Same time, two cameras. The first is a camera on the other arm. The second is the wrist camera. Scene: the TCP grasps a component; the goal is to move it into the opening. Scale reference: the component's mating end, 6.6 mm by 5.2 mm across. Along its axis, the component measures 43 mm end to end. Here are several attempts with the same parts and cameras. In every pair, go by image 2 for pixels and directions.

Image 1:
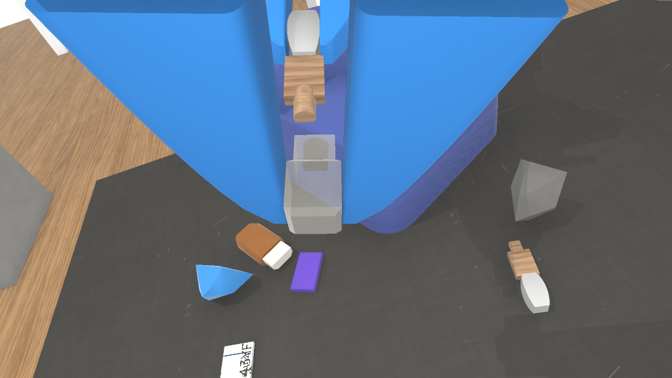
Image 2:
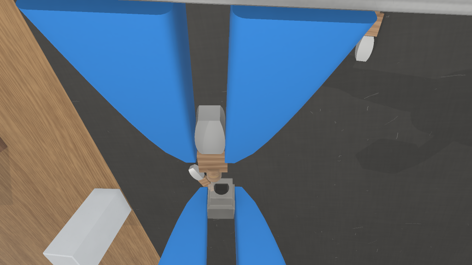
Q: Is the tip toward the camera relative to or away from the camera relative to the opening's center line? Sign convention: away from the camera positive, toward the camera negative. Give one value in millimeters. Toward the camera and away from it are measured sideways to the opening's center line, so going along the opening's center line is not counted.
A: 1

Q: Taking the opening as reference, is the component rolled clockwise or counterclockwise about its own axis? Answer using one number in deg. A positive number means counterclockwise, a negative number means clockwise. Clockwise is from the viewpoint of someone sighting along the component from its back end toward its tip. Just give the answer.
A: 0

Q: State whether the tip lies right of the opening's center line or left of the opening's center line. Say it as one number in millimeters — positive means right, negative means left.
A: -3
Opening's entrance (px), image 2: (221, 187)
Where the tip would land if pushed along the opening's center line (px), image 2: (214, 186)
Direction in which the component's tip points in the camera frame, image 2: [-0.02, 0.61, 0.80]

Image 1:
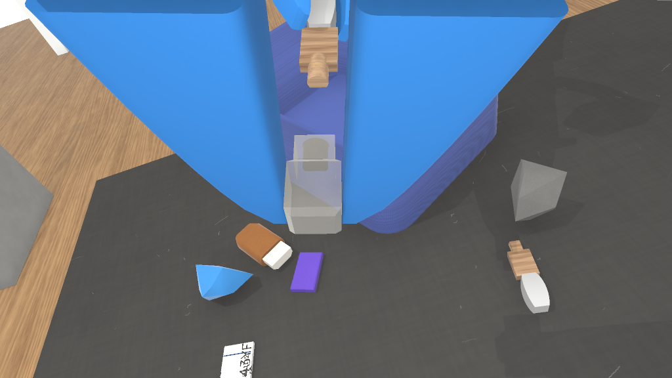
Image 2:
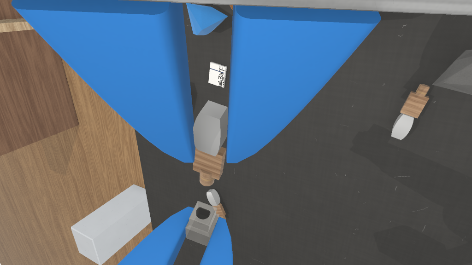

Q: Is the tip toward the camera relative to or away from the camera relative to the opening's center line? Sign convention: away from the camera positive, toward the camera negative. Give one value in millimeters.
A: 3

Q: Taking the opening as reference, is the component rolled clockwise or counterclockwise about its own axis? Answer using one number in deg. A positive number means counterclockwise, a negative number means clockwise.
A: -2

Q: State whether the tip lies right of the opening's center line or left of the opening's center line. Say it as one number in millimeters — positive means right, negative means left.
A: 1
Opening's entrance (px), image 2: (203, 212)
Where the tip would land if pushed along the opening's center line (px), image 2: (205, 208)
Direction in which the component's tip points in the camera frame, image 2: [-0.13, 0.67, 0.73]

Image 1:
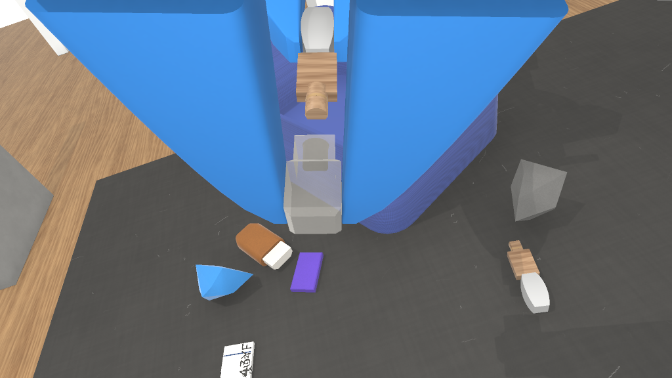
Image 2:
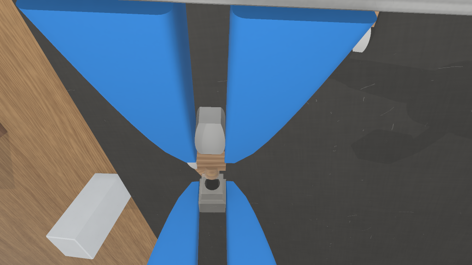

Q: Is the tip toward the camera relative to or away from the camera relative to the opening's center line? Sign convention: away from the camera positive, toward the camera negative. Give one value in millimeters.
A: 0

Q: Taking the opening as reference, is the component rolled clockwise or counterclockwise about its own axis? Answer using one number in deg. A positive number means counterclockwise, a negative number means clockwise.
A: 0

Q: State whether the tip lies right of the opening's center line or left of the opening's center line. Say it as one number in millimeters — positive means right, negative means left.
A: 0
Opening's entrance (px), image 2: (212, 183)
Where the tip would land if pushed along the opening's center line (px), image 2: (212, 183)
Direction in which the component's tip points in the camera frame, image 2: [-0.05, 0.56, 0.82]

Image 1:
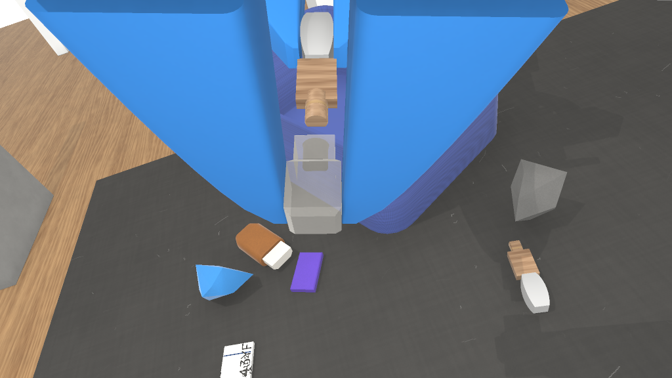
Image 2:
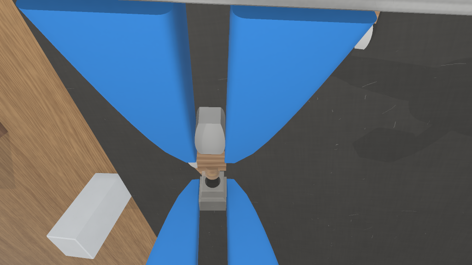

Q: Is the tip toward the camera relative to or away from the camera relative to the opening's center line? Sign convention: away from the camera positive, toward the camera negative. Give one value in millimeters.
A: 0

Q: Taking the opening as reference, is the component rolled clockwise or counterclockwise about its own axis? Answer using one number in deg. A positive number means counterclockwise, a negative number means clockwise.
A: 0

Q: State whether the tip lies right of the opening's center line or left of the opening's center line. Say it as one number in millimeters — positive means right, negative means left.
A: 0
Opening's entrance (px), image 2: (212, 180)
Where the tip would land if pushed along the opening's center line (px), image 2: (212, 180)
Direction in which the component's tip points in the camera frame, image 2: [-0.05, 0.56, 0.83]

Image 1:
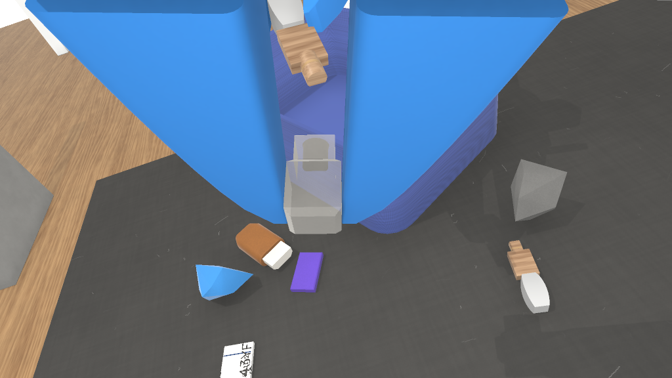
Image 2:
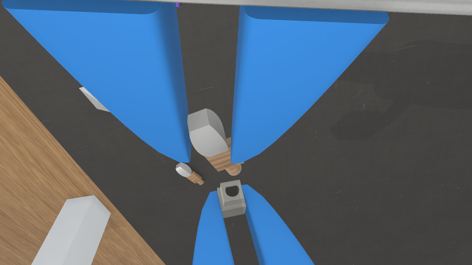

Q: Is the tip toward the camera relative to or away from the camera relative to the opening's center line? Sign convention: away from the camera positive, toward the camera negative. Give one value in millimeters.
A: 0

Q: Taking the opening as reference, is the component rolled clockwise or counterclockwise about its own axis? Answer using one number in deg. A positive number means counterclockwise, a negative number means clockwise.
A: 0

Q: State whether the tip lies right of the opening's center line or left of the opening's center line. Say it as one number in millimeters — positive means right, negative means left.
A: 0
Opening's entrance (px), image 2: (232, 190)
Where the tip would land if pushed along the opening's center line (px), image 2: (232, 190)
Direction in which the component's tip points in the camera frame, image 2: [0.28, 0.48, 0.83]

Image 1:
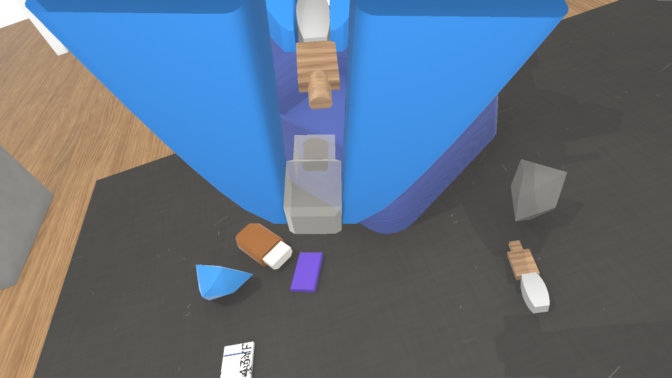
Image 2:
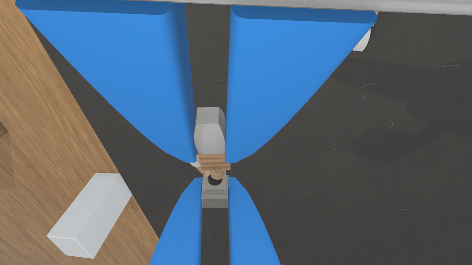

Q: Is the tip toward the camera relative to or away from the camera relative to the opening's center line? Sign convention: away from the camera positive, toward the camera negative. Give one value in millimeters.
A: -3

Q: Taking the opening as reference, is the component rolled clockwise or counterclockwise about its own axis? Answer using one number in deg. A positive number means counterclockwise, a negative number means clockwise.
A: 0

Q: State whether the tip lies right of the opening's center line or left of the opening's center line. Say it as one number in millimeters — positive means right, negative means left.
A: 1
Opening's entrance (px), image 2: (215, 178)
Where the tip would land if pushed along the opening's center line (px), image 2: (217, 184)
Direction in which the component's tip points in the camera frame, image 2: [0.02, 0.56, 0.83]
